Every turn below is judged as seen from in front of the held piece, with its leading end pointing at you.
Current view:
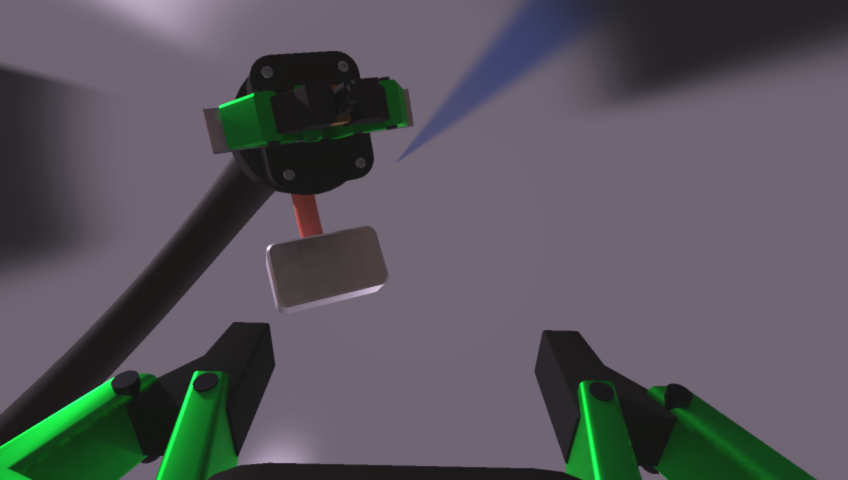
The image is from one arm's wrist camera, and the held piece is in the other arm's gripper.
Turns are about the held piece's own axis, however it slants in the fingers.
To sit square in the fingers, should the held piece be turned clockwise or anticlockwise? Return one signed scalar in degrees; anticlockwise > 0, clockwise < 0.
0
